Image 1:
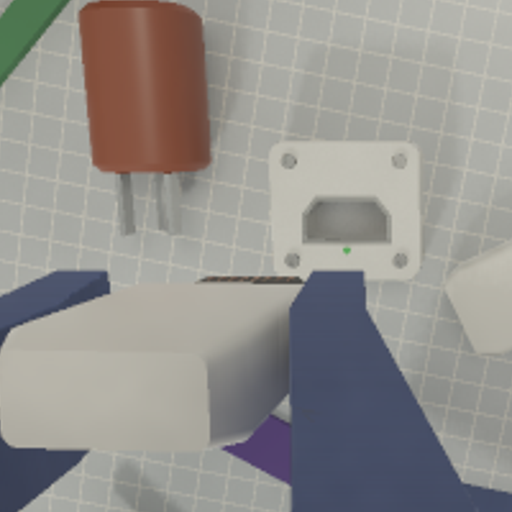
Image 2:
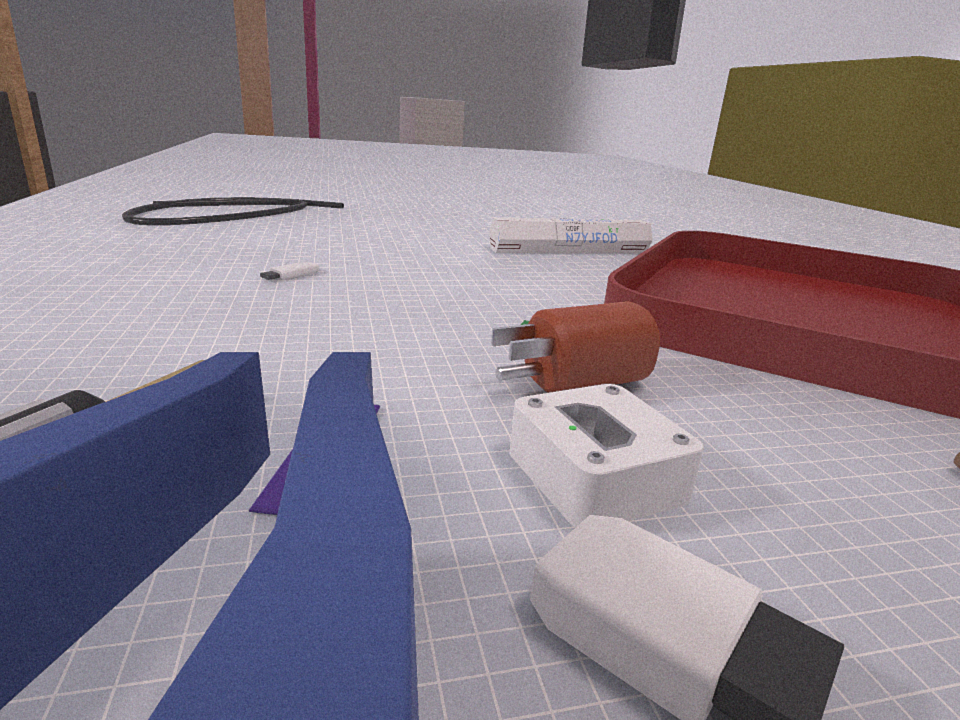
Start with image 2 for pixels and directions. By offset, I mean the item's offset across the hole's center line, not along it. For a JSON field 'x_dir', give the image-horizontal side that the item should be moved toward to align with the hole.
right
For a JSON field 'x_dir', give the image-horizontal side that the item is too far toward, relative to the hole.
left
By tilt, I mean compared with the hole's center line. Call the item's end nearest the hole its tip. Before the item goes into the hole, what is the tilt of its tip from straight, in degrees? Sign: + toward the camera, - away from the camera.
+3°
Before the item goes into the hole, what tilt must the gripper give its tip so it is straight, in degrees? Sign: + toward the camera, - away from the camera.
-3°
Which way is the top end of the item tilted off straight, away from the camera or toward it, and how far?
Away from the camera, 3 degrees
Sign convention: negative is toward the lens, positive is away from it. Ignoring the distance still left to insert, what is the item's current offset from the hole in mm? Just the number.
-2
